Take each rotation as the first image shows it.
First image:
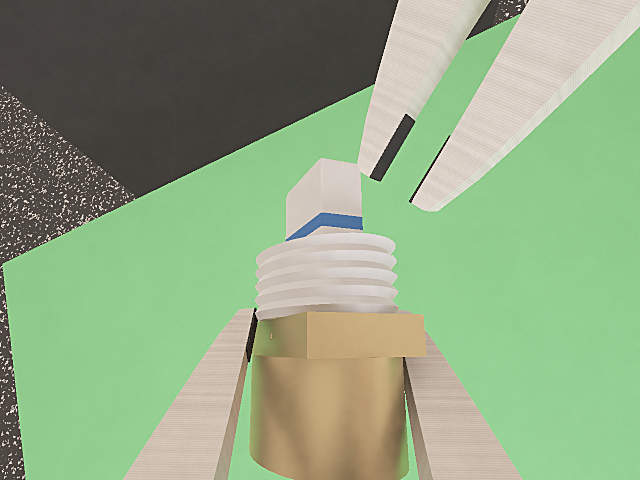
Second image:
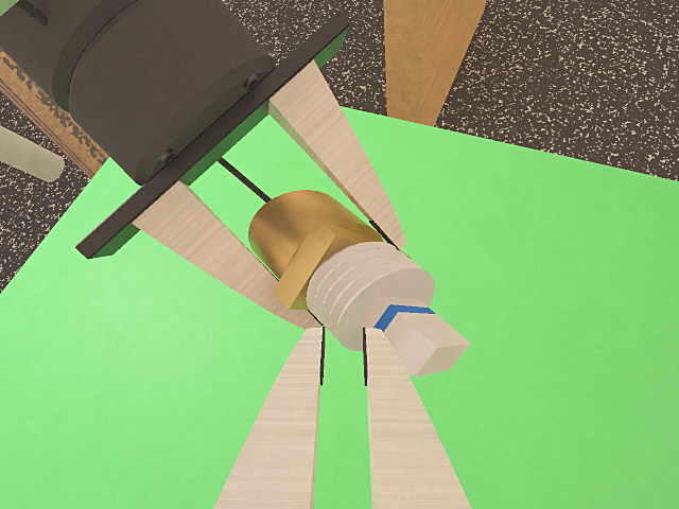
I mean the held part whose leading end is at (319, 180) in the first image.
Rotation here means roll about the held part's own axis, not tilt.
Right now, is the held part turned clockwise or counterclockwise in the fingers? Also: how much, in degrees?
Clockwise, 22.8 deg

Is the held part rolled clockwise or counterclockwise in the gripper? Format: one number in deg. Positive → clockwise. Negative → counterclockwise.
22.8
